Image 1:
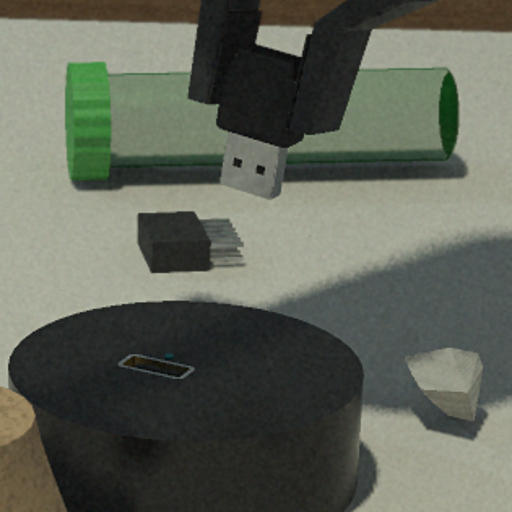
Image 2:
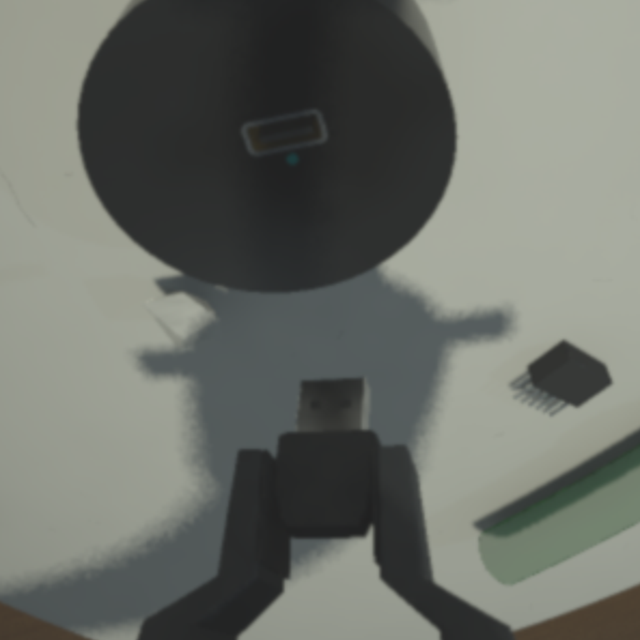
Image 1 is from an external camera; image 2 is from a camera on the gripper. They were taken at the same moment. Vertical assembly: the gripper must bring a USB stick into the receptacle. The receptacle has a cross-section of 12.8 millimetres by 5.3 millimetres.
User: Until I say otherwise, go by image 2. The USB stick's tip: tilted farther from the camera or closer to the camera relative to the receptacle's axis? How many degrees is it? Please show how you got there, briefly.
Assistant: Tip at (335, 384)
20 mm back along its center line: (328, 482)
If it were straight, that would be at (340, 479)
The difference has a component of 3.6 px farther from the camera
At about 2.97 px/mm, that's 3.6 / 2.97 = 1.2 mm
Its rear end leans asin(1.2 / 20) = 3° that way, so its tip points closer to the camera
Final answer: Closer, 3 degrees
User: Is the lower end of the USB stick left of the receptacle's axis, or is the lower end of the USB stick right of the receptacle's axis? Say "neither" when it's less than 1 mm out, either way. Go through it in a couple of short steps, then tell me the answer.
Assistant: Tip at (335, 384), receptacle at (284, 133)
Gap along the axis ≈ 25.1 mm
Pushed straight in, it lands at (331, 288)
Its miss has a component of 50.5 px right
Scale that way ≈ 5.26 px/mm
Offset = 50.5 / 5.26 = 9.6 mm
Final answer: Right
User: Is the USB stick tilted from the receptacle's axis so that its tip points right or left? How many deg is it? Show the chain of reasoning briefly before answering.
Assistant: Tip at (335, 384)
20 mm back along its center line: (328, 482)
If it were straight, that would be at (340, 479)
The difference has a component of 12.4 px left
At about 6.13 px/mm, that's 12.4 / 6.13 = 2.0 mm
Its rear end leans asin(2.0 / 20) = 6° that way, so its tip points right
Final answer: Right, 6 degrees
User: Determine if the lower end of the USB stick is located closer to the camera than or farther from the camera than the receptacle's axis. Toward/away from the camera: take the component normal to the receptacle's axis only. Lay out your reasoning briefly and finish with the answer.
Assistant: Image 2: tip at (335, 384), receptacle at (284, 133)
Image 1: tip at (249, 190), receptacle at (156, 366)
Let g be the gap along the axis, d the offset away from image 2's camera, and s the offset to the right in image 2
s ≈ 9.6 mm
In image 2 it looks 44.3 mm out along the axis: 0.53 g + 0.85 d - 0.06 s = 44.3
In image 1 it looks 36.4 mm out along the axis: 0.92 g + 0.29 d + 0.27 s = 36.4
Solving: g = 25.0 mm, d = 37.2 mm
Final answer: Farther
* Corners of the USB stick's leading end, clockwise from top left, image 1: (219, 184), (229, 179), (280, 195), (270, 201)
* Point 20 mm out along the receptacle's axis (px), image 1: (158, 270)
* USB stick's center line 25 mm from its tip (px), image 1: (268, 72)
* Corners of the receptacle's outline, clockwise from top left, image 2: (245, 127), (316, 112), (323, 138), (254, 152)
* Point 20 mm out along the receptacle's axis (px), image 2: (278, 203)
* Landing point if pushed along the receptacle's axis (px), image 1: (245, 304)
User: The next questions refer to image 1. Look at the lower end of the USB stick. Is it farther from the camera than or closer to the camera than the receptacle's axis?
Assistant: Farther
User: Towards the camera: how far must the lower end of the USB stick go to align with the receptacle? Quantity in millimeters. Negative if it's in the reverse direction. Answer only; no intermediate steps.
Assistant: 34.3
